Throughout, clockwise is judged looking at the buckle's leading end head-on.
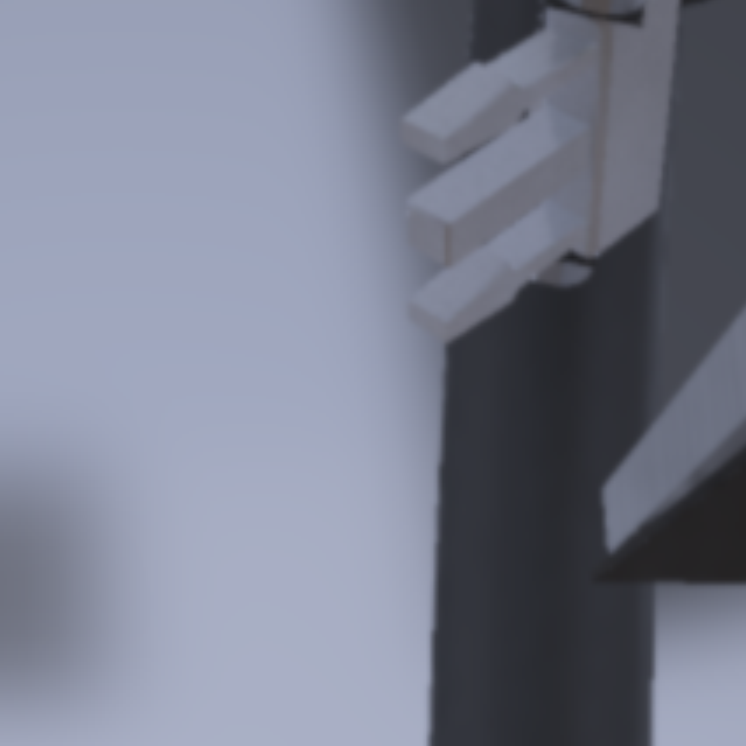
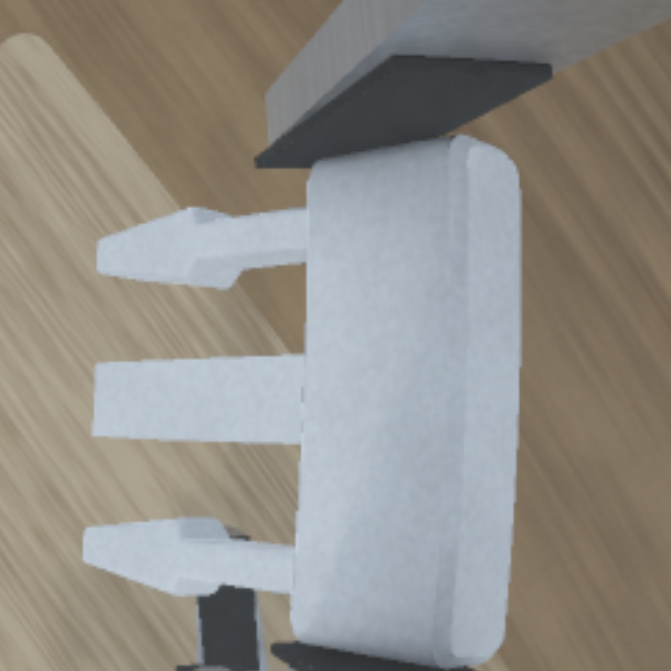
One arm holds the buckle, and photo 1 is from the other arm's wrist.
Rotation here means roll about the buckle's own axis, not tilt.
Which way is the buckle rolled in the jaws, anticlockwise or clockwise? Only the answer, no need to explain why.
Anticlockwise
